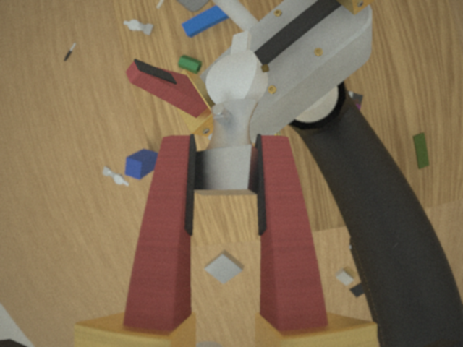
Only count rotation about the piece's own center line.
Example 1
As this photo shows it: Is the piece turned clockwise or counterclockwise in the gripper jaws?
counterclockwise

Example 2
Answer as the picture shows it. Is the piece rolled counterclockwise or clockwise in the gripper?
counterclockwise

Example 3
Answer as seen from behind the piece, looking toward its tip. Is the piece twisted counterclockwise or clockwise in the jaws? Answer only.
counterclockwise

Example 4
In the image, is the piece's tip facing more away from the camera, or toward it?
away

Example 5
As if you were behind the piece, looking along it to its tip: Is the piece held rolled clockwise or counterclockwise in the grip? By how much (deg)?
31° counterclockwise
